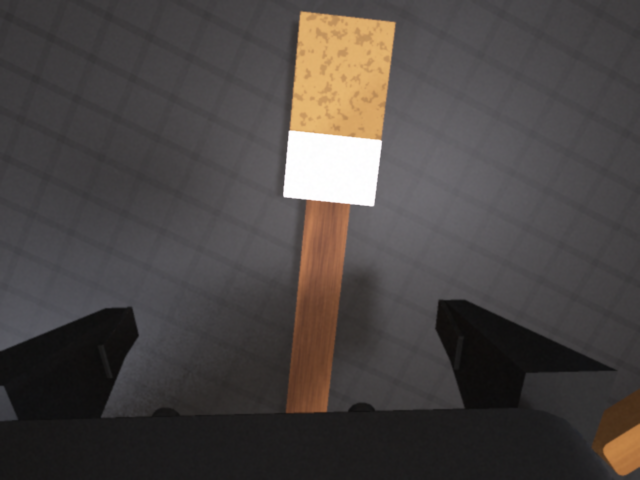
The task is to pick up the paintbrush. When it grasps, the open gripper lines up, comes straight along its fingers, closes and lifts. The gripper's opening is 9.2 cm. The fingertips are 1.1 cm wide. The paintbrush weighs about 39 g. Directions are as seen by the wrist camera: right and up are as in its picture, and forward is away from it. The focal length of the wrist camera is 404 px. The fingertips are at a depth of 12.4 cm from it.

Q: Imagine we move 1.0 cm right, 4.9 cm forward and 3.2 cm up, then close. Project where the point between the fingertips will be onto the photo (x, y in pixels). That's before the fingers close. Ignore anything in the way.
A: [318, 220]

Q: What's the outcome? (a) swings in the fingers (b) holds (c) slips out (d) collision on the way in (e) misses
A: b

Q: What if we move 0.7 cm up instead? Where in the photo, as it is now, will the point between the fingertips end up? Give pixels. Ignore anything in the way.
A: [286, 293]

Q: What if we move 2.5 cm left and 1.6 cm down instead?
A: [206, 370]

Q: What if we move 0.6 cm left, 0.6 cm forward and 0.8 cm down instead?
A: [270, 338]

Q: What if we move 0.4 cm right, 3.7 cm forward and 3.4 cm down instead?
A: [304, 384]
